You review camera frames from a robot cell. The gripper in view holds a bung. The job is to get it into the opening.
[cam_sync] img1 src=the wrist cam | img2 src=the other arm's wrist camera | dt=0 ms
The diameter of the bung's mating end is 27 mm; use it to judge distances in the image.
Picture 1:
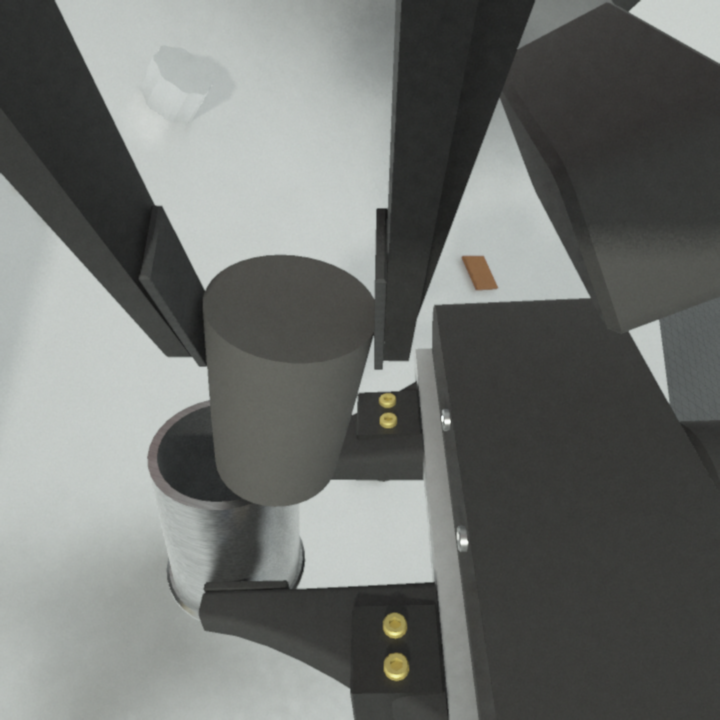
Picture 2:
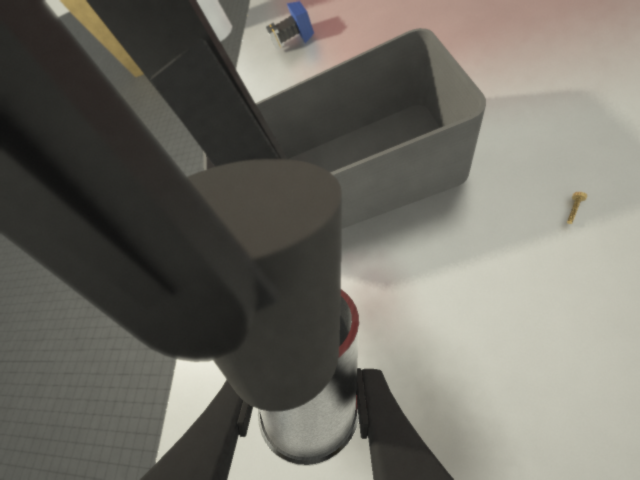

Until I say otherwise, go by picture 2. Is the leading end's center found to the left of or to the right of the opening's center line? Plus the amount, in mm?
Left, 4.7 mm

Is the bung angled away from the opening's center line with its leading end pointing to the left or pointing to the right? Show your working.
Leading end at [284, 351]
30 mm back along its center line: [255, 249]
If it were straight, that would be at [265, 239]
The difference has a component of 10.3 px to the left
At about 6.15 px/mm, that's 10.3 / 6.15 = 1.7 mm
Its back end leans asin(1.7 / 30) = 3° that way, so its leading end points to the right
Final answer: Right

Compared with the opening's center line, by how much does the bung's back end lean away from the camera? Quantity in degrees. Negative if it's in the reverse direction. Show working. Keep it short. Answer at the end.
If it were straight, the bung would be seen about 37° from end-on
It's seen about 33° from end-on
Its back end leans 37 - 33 = 4° nearer to the camera, so its leading end points further from the camera
Final answer: -4

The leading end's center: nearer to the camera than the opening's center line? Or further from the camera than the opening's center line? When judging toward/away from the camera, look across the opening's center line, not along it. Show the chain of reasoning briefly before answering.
Picture 2: leading end at [284, 351], opening at [299, 317]
Picture 1: leading end at [276, 455], opening at [224, 448]
Let g be the gap along the axis, d the offset away from picture 2's camera, and s the offset to the right in picture 2
s ≈ -4.7 mm
In picture 2 it looks -6.9 mm out along the axis: 0.68 g + 0.73 d + 0.03 s = -6.9
In picture 1 it looks 10.2 mm across the axis (right is positive): -1.0 d + 0.04 s = 10.2
Solving: g = 1.2 mm, d = -10.4 mm
Final answer: Nearer
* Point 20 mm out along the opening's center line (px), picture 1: [216, 377]
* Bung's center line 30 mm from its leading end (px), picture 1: [288, 347]
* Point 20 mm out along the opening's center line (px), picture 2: [292, 255]
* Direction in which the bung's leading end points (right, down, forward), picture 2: [0.07, 0.80, 0.59]
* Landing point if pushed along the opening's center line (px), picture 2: [284, 355]
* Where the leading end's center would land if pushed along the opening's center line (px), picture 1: [277, 460]
